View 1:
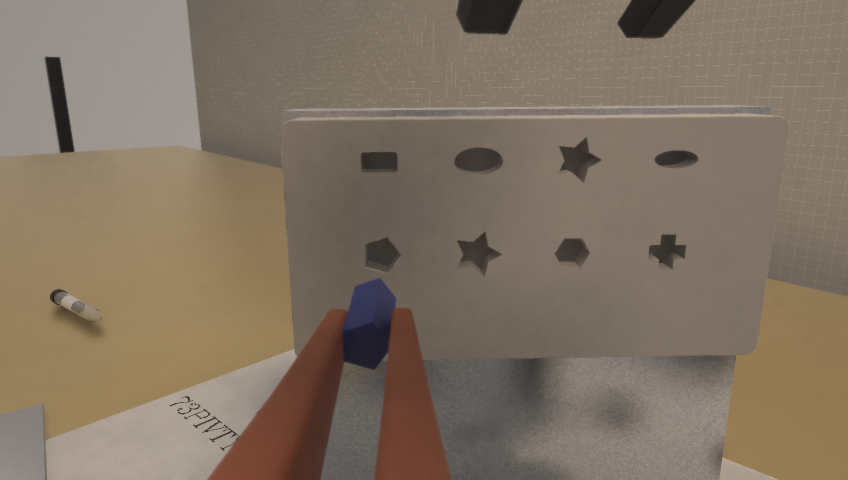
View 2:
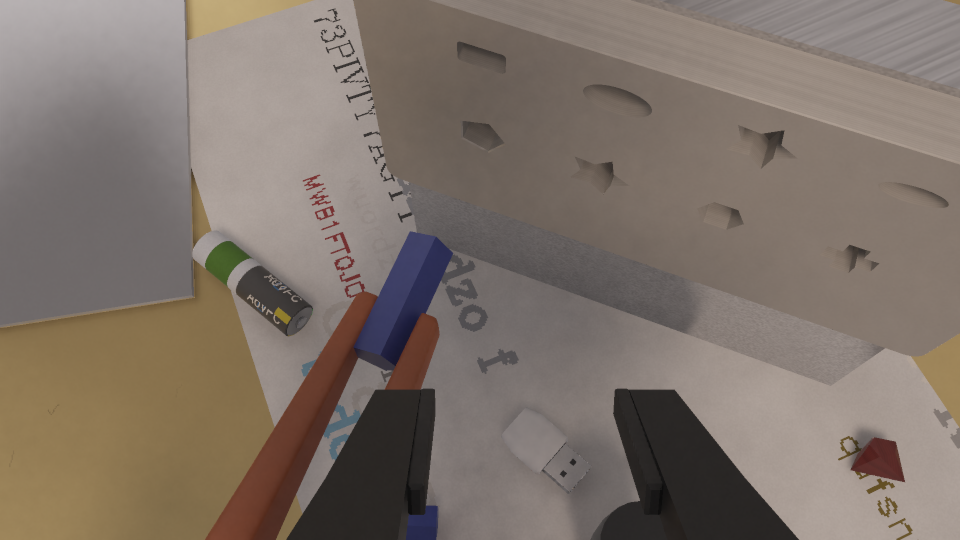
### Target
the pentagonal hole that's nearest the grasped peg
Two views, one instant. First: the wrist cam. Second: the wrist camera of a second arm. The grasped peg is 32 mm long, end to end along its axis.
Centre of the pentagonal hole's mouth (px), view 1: (381, 255)
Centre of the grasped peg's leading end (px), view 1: (373, 298)
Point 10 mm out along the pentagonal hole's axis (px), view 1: (380, 264)
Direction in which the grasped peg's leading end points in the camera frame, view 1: [-0.02, -0.25, 0.97]
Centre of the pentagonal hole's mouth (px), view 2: (481, 136)
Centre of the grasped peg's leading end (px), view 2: (429, 244)
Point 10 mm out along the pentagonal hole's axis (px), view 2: (466, 167)
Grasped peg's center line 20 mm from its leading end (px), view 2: (396, 315)
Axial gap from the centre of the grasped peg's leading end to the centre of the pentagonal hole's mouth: 32.2 mm
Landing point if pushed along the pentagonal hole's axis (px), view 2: (478, 142)
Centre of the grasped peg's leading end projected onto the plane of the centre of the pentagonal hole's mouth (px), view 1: (379, 264)

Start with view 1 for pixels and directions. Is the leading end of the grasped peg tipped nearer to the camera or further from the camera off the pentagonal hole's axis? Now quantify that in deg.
0°

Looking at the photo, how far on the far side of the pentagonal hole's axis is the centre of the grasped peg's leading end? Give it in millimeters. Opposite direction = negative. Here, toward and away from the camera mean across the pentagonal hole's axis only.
3.1
